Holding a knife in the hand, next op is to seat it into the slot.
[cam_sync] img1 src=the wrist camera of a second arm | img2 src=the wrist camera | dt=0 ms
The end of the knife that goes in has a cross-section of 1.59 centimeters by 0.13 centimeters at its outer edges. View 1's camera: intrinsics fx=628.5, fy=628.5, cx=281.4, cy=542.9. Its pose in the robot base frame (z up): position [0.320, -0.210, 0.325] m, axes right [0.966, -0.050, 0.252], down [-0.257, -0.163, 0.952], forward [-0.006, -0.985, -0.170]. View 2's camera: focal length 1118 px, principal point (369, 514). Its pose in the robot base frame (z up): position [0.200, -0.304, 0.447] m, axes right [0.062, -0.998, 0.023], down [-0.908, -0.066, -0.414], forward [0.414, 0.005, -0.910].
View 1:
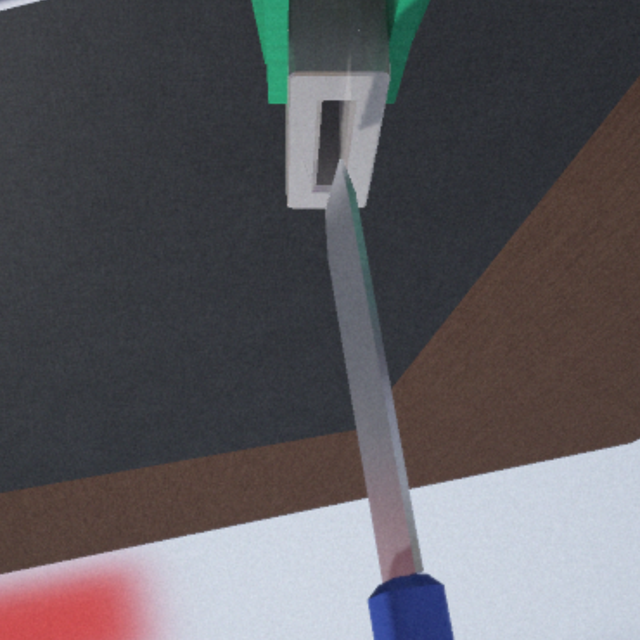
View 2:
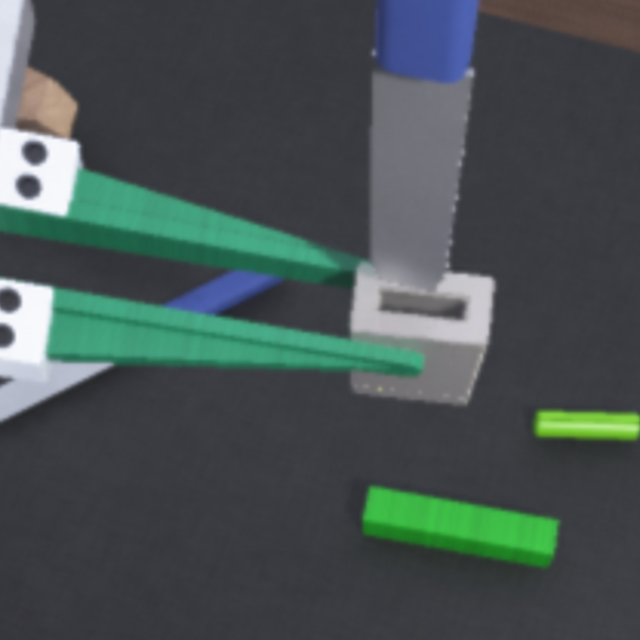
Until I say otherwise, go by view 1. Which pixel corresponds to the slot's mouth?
(332, 150)
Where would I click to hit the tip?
(333, 186)
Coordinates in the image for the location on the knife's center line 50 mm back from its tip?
(381, 461)
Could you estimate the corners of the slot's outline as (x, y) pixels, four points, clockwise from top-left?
(322, 105), (351, 105), (340, 189), (316, 189)
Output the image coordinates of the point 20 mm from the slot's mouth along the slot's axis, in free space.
(333, 251)
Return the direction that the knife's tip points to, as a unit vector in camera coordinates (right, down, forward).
[-0.14, -0.97, 0.18]
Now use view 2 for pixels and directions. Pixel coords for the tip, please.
(406, 285)
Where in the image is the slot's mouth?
(422, 303)
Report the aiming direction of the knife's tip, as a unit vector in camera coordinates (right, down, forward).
[0.00, 0.30, 0.95]
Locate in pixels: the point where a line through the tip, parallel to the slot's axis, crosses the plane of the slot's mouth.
(404, 302)
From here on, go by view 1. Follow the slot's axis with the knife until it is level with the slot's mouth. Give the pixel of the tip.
(332, 133)
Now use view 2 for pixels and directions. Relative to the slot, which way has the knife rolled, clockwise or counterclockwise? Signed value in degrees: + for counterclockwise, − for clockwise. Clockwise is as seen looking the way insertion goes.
-8
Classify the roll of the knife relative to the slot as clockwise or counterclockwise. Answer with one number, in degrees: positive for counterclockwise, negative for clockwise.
-8
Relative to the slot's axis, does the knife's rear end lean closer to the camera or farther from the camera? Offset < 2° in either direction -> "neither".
Farther
